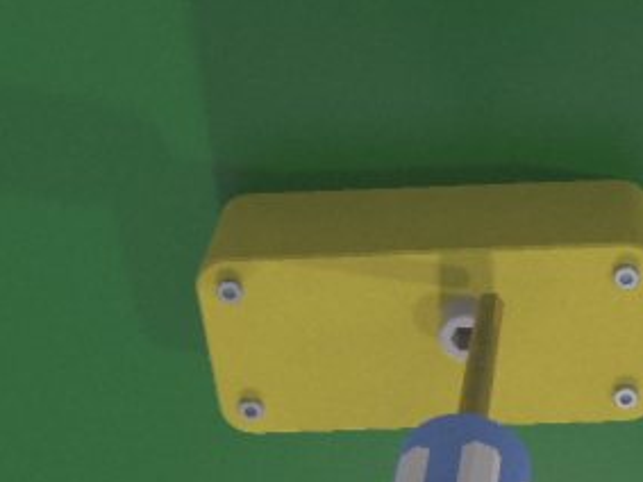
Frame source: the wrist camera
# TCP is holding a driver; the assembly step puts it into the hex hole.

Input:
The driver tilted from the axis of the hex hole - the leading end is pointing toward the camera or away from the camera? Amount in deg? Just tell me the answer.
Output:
away, 1.7 degrees
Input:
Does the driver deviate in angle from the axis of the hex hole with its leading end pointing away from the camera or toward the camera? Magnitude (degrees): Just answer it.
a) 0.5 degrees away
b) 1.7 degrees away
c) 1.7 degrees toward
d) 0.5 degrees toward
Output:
b
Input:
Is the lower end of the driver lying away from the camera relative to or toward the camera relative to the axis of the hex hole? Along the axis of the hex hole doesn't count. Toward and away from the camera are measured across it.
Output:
toward
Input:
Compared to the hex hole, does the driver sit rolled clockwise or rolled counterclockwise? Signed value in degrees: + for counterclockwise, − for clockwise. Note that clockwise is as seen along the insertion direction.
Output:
-1.2
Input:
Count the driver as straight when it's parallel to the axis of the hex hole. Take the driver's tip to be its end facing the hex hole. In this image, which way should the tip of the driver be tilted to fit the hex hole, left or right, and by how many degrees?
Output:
Left, 3.6 degrees
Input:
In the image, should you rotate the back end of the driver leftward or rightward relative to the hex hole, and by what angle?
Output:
Rightward, 3.6°
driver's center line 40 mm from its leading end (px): (467, 450)
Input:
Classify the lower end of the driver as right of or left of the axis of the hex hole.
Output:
right
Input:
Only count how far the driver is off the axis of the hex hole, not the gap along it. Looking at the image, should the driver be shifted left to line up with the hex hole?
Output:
Yes
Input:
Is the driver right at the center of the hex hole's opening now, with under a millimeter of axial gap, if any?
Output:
yes
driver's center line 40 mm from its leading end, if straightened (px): (486, 459)
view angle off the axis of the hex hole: 31.7 degrees
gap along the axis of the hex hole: 0.3 mm
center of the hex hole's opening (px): (465, 338)
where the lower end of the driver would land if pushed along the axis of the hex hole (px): (490, 301)
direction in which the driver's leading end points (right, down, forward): [0.07, -0.54, 0.84]
